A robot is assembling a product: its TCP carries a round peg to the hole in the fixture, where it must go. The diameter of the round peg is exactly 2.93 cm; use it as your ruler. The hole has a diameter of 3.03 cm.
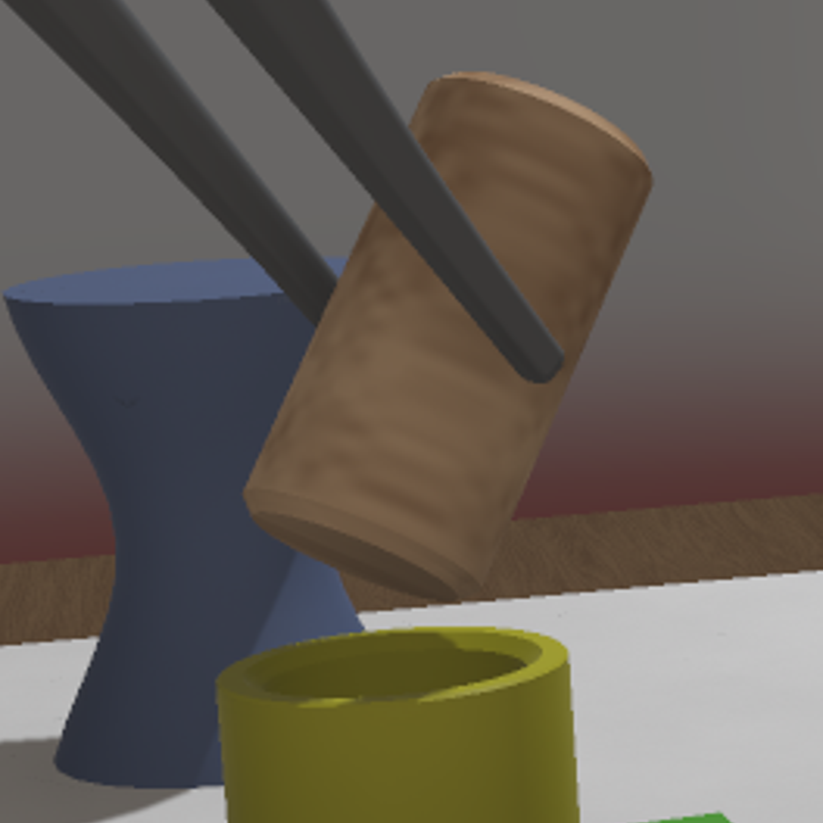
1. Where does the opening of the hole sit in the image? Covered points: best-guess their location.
(393, 662)
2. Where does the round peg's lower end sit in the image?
(355, 557)
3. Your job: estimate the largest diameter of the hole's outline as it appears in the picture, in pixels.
268
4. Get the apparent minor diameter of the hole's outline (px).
55
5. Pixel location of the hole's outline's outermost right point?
(526, 651)
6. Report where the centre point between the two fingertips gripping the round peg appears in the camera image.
(455, 362)
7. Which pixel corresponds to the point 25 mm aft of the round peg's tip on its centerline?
(440, 364)
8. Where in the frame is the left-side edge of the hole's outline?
(258, 674)
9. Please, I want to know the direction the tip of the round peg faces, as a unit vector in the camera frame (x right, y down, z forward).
[-0.33, 0.90, -0.29]
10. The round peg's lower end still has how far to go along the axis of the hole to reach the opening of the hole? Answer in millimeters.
12 mm
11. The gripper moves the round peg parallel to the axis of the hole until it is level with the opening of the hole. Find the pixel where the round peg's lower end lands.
(362, 659)
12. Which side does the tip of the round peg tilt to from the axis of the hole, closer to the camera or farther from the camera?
Closer
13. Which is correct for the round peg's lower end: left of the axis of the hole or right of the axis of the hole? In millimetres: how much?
3 mm left
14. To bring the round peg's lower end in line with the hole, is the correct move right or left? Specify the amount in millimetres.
3 mm right
